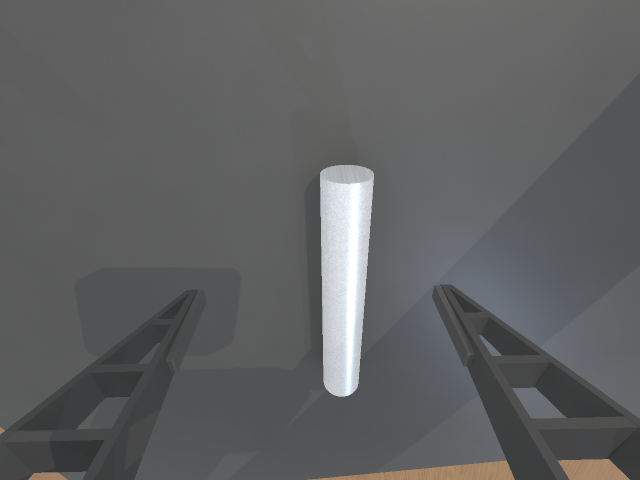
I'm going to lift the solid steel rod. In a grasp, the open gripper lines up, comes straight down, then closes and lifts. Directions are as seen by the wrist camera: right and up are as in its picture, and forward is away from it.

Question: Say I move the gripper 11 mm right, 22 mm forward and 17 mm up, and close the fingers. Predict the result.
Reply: It slips out of the fingers as they lift.

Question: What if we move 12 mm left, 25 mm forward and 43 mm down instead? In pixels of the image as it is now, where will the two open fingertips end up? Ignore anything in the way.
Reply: (199, 382) and (385, 377)

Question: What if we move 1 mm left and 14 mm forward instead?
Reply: (215, 289) and (417, 285)

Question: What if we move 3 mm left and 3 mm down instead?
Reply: (198, 304) and (425, 300)

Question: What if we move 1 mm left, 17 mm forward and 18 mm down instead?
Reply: (217, 330) and (415, 326)

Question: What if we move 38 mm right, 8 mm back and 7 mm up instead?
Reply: (309, 277) and (553, 272)

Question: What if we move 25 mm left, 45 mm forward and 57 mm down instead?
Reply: (188, 393) and (352, 389)
